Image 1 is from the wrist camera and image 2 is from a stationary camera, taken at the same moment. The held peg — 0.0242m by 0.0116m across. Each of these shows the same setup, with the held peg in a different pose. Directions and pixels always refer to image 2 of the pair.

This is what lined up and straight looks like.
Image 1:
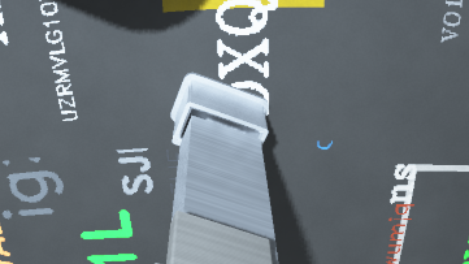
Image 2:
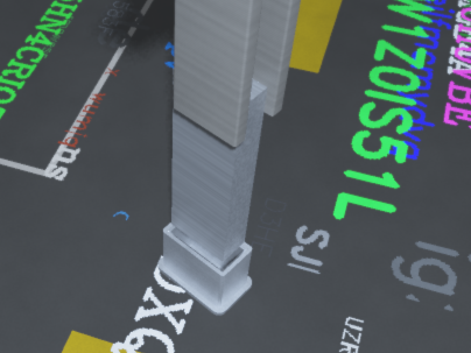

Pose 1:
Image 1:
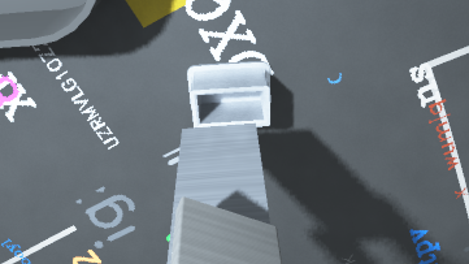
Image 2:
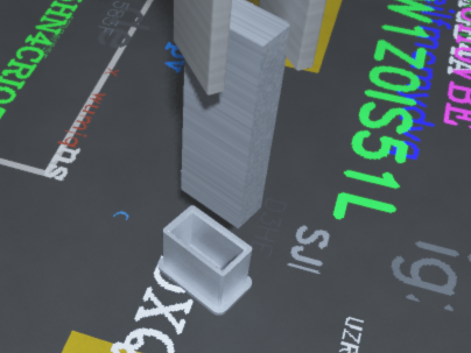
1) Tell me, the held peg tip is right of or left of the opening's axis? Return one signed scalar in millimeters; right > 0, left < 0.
3.4
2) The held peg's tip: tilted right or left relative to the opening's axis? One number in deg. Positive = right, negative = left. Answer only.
0
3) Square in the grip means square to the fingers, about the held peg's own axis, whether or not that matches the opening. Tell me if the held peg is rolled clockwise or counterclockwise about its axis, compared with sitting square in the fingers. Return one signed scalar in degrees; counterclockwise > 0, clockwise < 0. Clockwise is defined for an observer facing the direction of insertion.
26
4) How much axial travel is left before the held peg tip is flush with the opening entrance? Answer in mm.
27.0 mm

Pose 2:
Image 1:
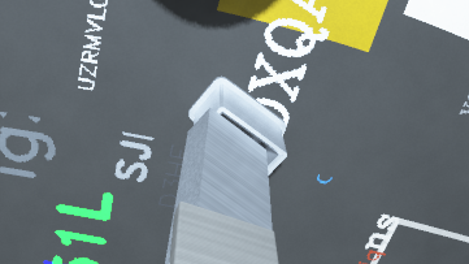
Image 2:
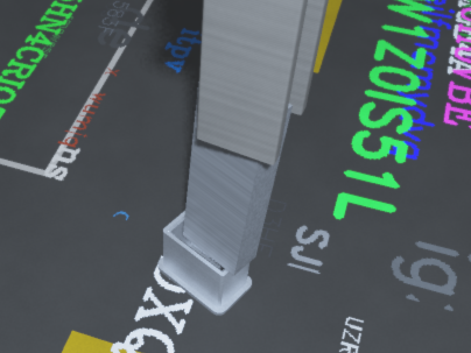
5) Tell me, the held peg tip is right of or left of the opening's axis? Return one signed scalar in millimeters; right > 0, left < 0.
4.4
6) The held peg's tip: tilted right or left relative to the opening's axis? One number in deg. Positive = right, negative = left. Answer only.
-2
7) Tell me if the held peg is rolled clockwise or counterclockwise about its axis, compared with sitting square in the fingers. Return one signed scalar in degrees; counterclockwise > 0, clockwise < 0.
-18
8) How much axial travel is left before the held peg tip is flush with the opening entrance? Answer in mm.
1.4 mm
